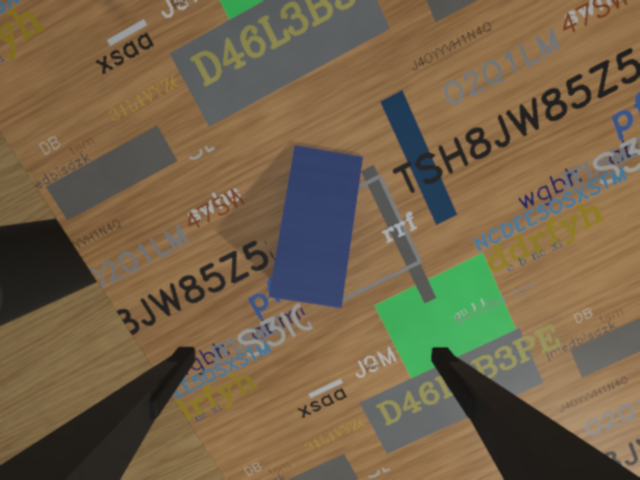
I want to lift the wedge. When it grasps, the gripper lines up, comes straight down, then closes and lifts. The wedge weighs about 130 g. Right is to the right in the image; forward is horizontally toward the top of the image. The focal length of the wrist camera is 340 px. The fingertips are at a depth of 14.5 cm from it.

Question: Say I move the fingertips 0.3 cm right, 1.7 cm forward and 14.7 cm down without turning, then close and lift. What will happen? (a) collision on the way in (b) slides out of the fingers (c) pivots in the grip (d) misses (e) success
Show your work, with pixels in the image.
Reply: Open fingertips: [258, 247] and [376, 248]
Their height above the table: 0.7 cm
Way in: clear.
The fingers overlap it by 2.3 cm from their tips.
Width at the pads: 5.7 cm
Once gripped, the pads press on it about 10° from head-on.
Weight: about 130 g
Center of mass: [314, 243], 0.5 cm horizontally from the middle of where it's gripped
The pads can hold that.
Answer: e

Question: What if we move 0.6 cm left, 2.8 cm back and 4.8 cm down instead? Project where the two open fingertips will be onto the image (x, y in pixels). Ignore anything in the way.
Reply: [217, 357] and [390, 357]

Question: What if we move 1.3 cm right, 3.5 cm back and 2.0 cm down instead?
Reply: [240, 398] and [439, 398]
